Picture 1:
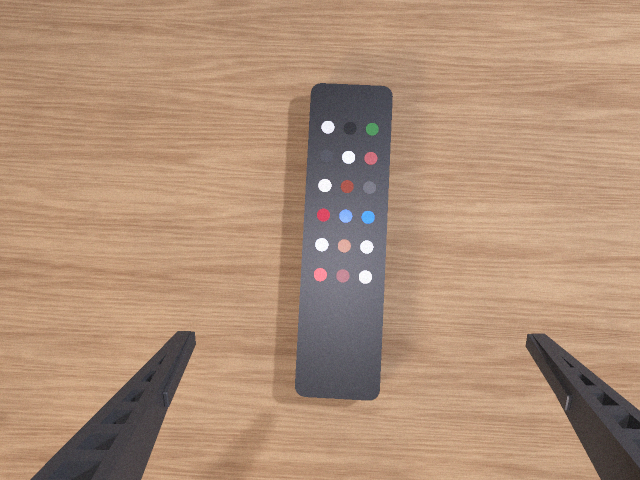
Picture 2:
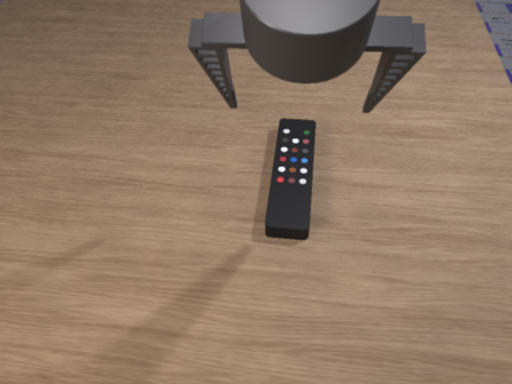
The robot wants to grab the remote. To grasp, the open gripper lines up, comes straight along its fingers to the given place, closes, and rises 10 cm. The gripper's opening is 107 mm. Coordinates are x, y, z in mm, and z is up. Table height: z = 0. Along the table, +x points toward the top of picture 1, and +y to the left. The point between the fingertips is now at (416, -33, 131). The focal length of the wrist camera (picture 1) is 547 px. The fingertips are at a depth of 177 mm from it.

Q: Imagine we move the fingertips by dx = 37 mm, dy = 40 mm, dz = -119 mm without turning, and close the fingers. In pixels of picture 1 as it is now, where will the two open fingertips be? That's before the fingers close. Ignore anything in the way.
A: (176, 246) and (371, 247)

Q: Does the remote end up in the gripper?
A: No.

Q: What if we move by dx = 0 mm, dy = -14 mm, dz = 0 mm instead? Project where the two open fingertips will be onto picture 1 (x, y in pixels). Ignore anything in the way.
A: (238, 337) and (569, 339)

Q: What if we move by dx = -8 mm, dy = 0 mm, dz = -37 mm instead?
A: (218, 348) and (492, 350)
